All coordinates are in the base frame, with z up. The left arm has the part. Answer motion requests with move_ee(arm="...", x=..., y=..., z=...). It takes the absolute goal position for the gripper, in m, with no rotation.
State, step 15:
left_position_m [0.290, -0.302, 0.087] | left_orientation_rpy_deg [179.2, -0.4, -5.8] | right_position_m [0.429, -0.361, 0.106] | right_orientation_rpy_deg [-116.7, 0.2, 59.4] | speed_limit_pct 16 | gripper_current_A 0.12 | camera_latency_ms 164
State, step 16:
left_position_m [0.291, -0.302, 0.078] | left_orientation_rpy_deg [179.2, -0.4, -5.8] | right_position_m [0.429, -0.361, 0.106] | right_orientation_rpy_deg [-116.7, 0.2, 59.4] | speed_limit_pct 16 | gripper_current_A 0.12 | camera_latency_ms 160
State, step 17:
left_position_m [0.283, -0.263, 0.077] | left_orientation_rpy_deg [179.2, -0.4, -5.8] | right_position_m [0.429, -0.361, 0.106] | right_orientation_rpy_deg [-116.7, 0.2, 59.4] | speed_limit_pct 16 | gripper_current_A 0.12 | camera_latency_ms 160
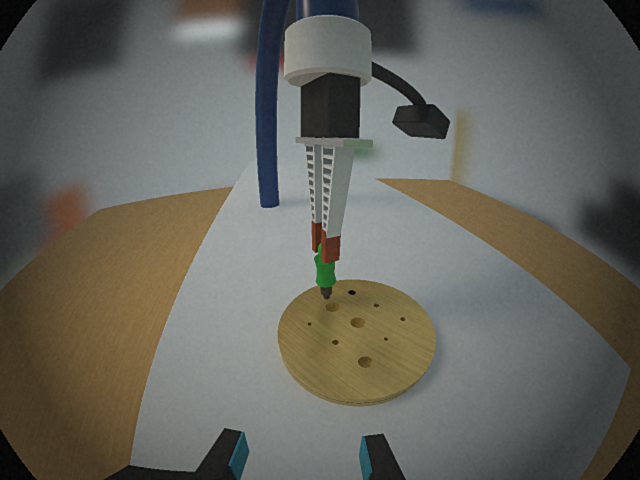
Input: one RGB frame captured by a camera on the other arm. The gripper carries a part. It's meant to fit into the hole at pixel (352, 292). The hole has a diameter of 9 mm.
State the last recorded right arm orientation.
[-116.7, 0.2, 59.4]

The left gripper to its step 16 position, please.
move_ee(arm="left", x=0.291, y=-0.302, z=0.078)
